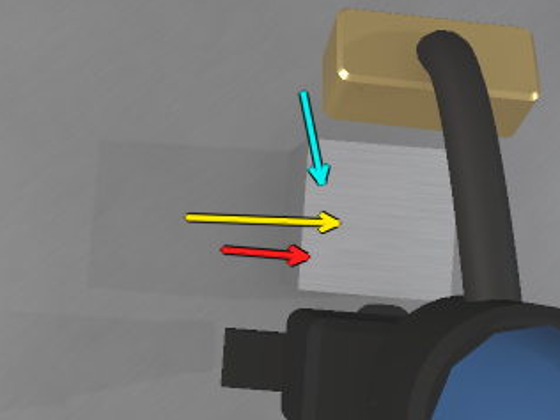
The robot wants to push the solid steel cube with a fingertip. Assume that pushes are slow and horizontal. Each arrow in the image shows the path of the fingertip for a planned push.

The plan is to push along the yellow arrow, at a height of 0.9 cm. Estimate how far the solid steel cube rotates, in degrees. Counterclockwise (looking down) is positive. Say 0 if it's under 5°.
0
